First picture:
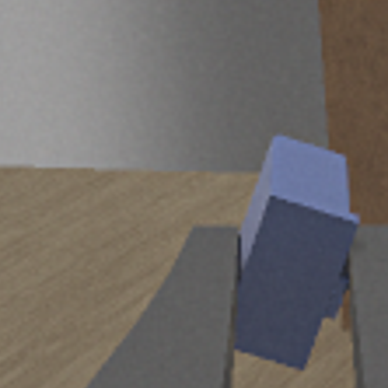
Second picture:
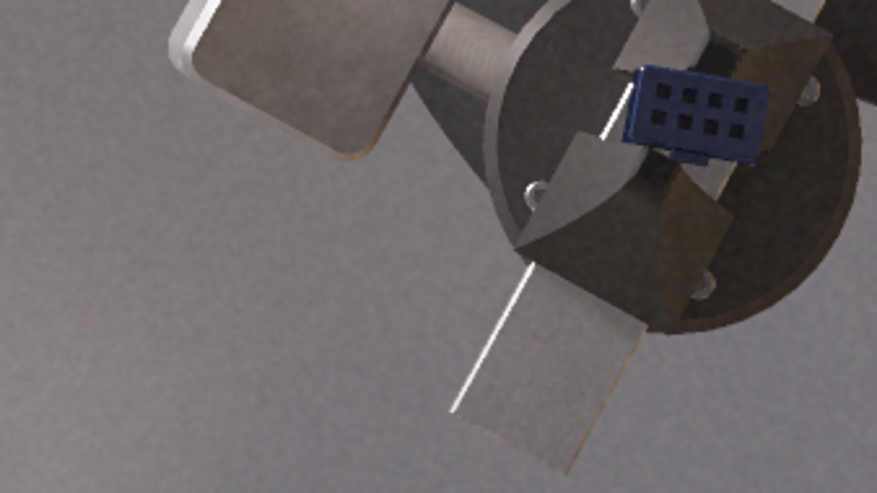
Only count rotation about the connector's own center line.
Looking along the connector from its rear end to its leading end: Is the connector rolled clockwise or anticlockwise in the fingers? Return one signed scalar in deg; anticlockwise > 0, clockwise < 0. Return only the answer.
-19

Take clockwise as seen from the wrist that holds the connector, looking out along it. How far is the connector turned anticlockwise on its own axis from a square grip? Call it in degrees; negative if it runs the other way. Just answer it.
-19

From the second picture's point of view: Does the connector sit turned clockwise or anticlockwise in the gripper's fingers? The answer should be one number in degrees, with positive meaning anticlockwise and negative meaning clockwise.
19

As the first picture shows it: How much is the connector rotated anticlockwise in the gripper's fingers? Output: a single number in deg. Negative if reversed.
-19

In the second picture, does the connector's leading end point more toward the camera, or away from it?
Toward
